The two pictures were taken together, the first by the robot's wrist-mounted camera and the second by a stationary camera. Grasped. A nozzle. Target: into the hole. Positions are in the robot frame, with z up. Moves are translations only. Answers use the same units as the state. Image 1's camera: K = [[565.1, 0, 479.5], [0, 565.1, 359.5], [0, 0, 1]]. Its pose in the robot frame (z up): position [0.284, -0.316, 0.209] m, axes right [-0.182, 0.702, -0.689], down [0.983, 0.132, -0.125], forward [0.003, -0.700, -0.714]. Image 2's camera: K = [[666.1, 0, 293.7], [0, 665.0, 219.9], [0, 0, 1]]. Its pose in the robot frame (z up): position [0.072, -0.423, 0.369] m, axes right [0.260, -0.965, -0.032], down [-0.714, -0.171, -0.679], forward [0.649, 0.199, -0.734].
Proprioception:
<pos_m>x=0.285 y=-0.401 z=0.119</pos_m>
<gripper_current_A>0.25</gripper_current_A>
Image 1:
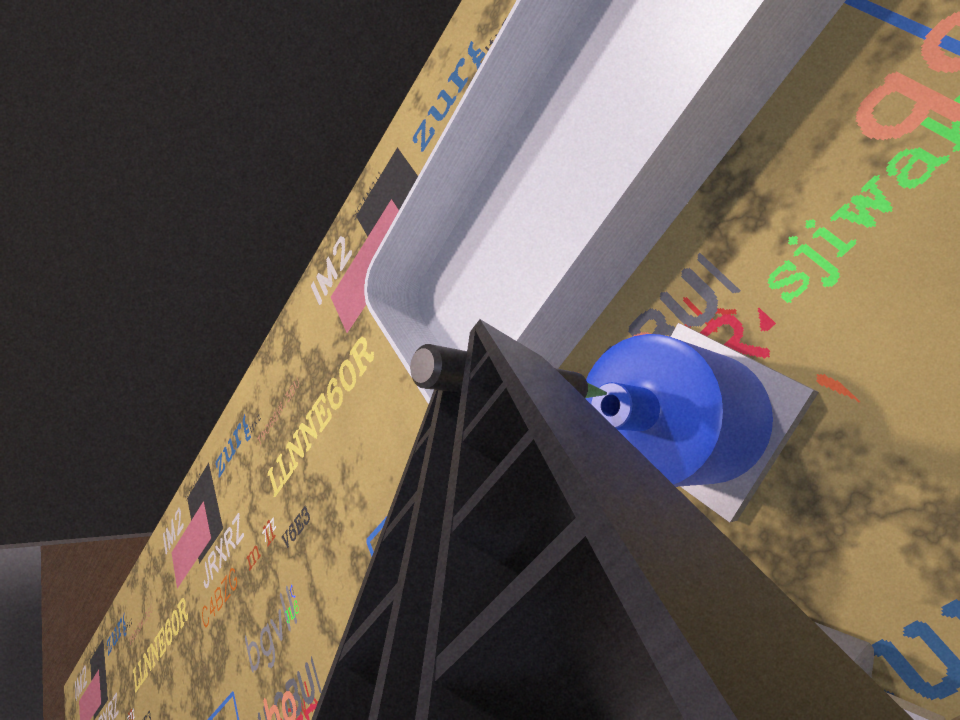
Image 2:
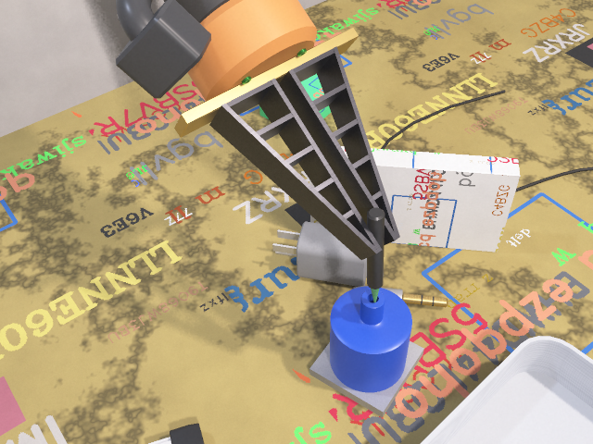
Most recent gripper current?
0.25 A
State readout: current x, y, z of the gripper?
x=0.285 y=-0.401 z=0.119
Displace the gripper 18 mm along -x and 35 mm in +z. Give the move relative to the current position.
x=-0.018 y=0.000 z=0.035
